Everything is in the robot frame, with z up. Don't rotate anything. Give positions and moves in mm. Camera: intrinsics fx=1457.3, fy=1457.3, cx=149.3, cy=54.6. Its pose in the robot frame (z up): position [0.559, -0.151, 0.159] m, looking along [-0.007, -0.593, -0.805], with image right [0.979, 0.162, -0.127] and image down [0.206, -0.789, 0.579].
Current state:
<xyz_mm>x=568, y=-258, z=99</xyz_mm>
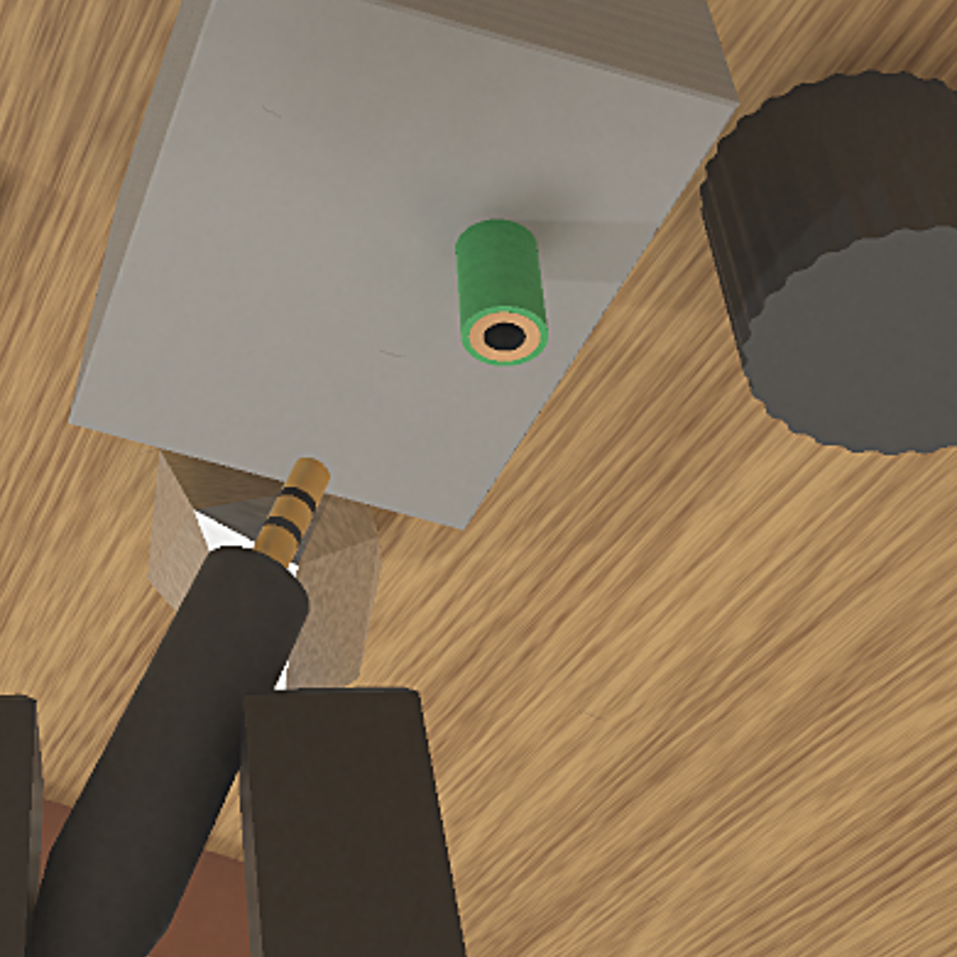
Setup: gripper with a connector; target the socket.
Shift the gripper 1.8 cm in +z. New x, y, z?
x=568, y=-258, z=117

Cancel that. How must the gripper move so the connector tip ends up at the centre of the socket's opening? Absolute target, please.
x=585, y=-253, z=82
